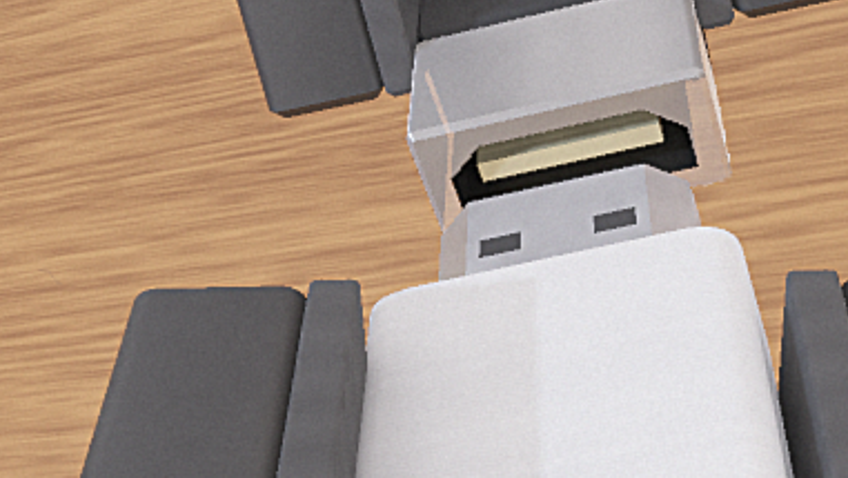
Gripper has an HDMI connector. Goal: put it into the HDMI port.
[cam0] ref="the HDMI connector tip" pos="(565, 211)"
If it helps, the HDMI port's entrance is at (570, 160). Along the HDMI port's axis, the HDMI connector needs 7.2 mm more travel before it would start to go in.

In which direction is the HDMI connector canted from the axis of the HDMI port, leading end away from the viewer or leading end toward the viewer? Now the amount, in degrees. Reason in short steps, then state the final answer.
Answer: Leading end at (565, 211)
10 mm back along its center line: (571, 343)
If it were straight, that would be at (571, 342)
The difference has a component of 0.5 px away from the viewer
At about 15.05 px/mm, that's 0.5 / 15.05 = 0.0 mm
Its back end leans asin(0.0 / 10) = 0° that way
So: 0°
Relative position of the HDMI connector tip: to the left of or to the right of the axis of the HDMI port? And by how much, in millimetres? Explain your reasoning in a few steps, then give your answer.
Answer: Leading end at (565, 211), HDMI port at (570, 160)
Gap along the axis ≈ 7.2 mm
Pushed straight in, it lands at (562, 132)
Its miss has a component of 6.7 px to the left
Scale that way ≈ 16.9 px/mm
Offset = 6.7 / 16.9 = 0.4 mm
So: left, 0.4 mm
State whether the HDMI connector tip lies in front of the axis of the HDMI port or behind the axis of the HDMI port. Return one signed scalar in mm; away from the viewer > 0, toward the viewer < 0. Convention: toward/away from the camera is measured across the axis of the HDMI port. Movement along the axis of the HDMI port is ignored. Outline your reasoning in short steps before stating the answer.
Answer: Leading end at (565, 211), HDMI port at (570, 160)
Gap along the axis ≈ 7.2 mm
Pushed straight in, it lands at (562, 132)
Its miss has a component of 28.9 px toward the viewer
Scale that way ≈ 13.57 px/mm
Offset = 28.9 / 13.57 = 2.1 mm
So: -2.1
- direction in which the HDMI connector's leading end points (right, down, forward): [0.00, -0.49, 0.87]
